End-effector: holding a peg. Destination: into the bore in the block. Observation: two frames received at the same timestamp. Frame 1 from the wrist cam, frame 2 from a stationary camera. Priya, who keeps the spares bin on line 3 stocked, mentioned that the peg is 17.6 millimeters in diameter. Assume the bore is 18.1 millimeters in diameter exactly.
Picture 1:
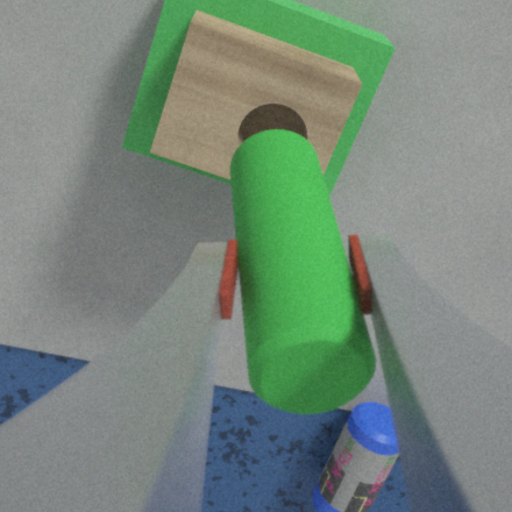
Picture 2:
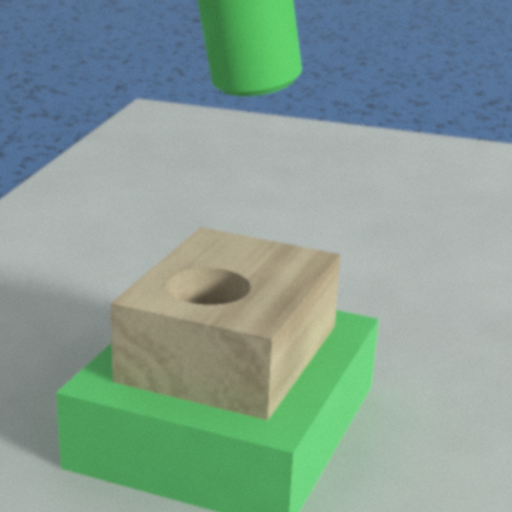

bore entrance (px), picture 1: (272, 137)
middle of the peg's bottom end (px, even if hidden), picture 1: (273, 165)
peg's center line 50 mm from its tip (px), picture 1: (307, 347)
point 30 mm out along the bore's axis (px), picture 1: (275, 180)
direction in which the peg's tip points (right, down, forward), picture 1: [-0.07, -0.59, 0.81]
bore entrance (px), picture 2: (208, 285)
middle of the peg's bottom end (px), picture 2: (257, 82)
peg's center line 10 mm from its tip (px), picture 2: (249, 31)
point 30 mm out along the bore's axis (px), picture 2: (211, 150)
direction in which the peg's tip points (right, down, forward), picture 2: [0.13, 0.83, 0.54]
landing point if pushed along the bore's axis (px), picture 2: (249, 286)
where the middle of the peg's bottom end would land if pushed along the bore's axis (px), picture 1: (269, 104)
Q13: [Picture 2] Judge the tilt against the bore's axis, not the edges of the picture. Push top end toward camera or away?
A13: away
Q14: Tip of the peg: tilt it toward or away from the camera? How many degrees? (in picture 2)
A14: Toward, 4°
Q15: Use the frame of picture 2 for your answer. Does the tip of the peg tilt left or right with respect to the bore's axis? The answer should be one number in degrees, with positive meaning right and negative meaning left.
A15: 11
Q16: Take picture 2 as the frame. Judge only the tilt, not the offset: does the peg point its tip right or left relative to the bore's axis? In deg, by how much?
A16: right, 11°
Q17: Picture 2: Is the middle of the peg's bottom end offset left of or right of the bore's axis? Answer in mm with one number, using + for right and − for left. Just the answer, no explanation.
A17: 8.8
